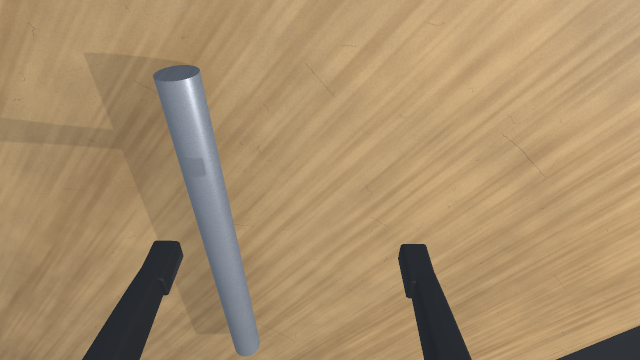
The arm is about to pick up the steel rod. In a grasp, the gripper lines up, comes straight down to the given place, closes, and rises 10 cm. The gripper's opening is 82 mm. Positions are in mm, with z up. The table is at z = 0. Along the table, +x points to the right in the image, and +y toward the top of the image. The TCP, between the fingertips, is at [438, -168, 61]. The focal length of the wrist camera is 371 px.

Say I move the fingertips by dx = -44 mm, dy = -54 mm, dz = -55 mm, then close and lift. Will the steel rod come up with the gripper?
Yes.
